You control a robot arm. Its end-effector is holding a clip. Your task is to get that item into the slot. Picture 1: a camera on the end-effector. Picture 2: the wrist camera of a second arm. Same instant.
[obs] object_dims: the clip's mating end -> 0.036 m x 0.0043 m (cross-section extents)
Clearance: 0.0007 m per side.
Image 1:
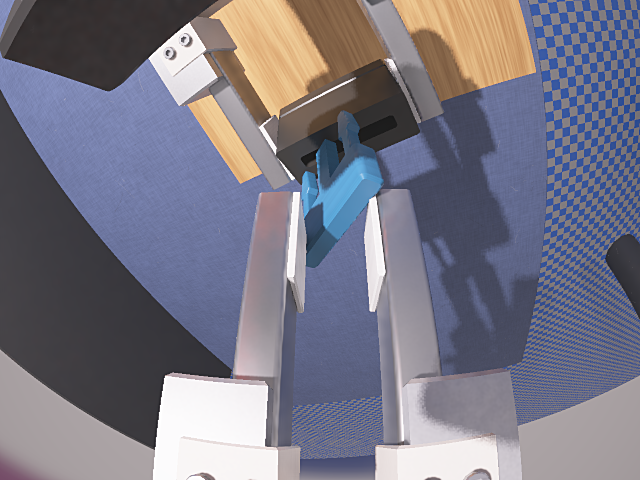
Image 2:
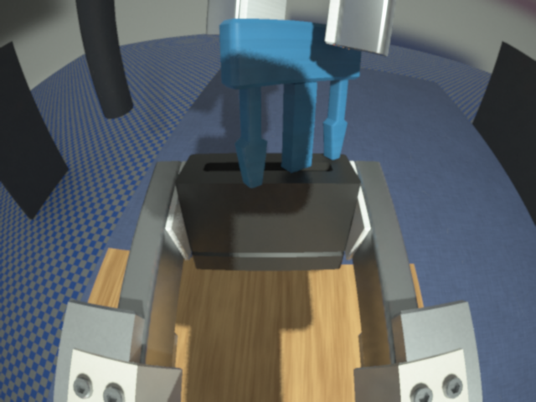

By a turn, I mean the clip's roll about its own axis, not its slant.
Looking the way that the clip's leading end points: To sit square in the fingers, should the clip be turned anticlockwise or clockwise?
Anticlockwise

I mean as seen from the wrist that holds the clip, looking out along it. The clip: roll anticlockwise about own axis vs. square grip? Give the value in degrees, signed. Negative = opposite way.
-29

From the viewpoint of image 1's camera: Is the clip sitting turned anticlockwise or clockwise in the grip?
Clockwise

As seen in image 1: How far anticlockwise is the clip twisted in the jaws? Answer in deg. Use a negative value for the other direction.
-29
